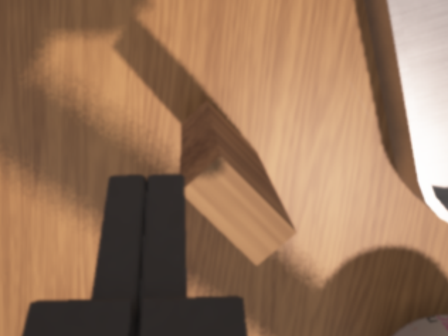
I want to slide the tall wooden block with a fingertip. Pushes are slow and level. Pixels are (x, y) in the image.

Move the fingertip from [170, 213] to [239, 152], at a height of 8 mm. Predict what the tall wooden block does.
It slides, and turns counterclockwise by about 50° (seen from above).
